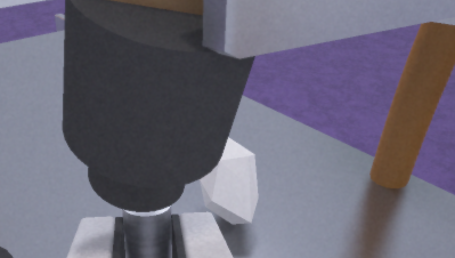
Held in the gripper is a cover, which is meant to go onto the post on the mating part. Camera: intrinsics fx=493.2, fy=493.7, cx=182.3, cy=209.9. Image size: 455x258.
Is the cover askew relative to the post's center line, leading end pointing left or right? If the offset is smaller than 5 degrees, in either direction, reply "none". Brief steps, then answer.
Leading end at (137,177)
30 mm back along its center line: (162,31)
If it were straight, that would be at (127,10)
The difference has a component of 32.7 px right
At about 6.52 px/mm, that's 32.7 / 6.52 = 5.0 mm
Its rear end leans asin(5.0 / 30) = 10° that way, so its leading end points left
Final answer: Left
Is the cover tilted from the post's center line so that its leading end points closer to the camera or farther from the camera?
Farther
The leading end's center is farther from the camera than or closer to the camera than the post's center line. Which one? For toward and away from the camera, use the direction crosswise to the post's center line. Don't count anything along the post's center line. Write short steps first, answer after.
Leading end at (137,177), post at (146,202)
Gap along the axis ≈ 6.9 mm
Pushed straight on, it lands at (138,208)
Its miss has a component of 4.9 px closer to the camera
Scale that way ≈ 2.57 px/mm
Offset = 4.9 / 2.57 = 1.9 mm
Final answer: Closer
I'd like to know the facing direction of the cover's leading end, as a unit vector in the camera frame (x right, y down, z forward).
[-0.19, 0.67, 0.72]
